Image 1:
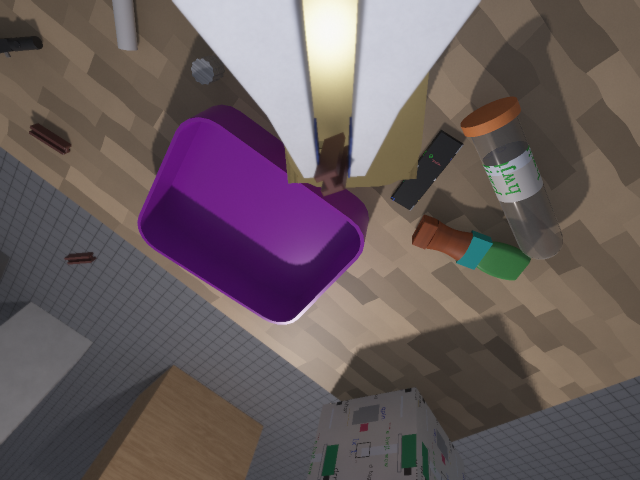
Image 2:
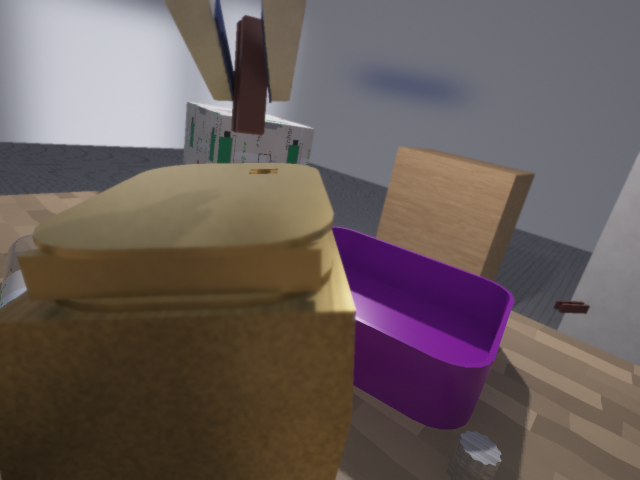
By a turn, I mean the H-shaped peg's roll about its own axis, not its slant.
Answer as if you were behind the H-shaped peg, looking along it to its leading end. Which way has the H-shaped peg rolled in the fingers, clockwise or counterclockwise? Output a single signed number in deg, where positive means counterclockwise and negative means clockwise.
22

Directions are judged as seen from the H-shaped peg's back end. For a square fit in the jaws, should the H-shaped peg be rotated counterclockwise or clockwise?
Clockwise

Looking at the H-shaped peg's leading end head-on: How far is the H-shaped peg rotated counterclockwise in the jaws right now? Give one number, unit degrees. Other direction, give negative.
-22
